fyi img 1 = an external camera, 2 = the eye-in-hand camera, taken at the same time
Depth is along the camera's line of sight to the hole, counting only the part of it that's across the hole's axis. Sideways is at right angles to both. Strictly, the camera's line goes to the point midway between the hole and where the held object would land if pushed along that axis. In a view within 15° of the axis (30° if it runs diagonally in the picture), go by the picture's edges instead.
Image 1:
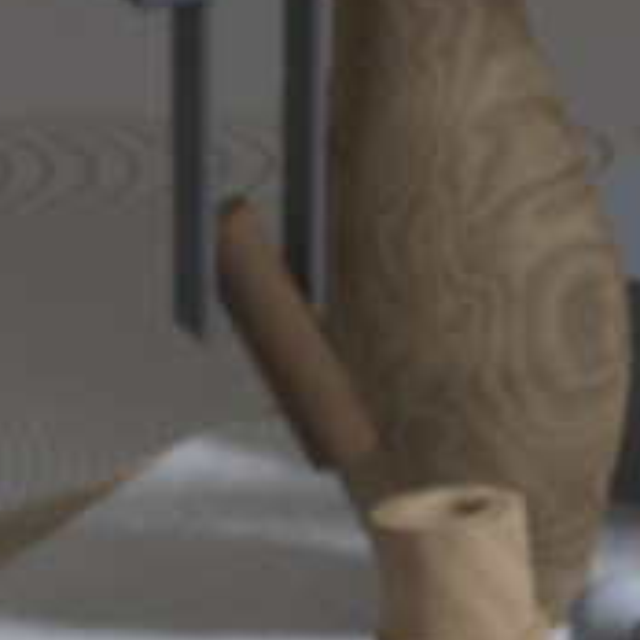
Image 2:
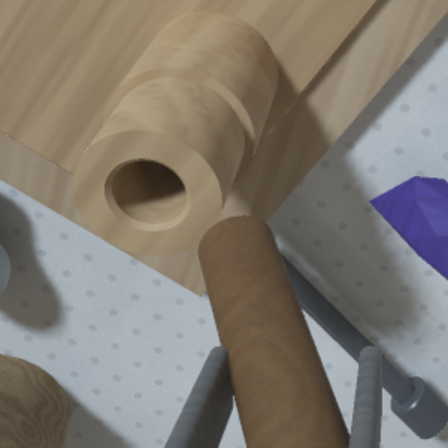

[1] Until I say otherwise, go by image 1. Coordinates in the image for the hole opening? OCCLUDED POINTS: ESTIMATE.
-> (447, 507)
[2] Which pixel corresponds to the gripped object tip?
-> (344, 452)
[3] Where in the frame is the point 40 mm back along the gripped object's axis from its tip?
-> (230, 246)
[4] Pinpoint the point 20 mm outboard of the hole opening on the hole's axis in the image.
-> (434, 392)
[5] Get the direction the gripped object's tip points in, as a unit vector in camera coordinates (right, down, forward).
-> [0.42, 0.78, 0.46]
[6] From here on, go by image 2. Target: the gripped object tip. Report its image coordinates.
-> (236, 246)
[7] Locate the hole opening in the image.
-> (147, 195)
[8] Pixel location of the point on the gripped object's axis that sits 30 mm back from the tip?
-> (280, 386)
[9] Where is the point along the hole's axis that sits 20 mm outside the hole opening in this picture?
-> (109, 266)
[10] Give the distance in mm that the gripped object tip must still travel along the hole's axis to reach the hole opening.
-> 13.7 mm
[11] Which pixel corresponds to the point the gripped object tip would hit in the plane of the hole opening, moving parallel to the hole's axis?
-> (251, 199)
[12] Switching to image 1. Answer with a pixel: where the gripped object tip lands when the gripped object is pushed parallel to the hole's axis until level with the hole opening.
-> (354, 531)
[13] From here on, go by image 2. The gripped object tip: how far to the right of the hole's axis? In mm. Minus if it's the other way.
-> 16.8
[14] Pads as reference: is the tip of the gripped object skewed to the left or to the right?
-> left
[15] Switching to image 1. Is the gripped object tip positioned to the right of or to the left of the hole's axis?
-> left
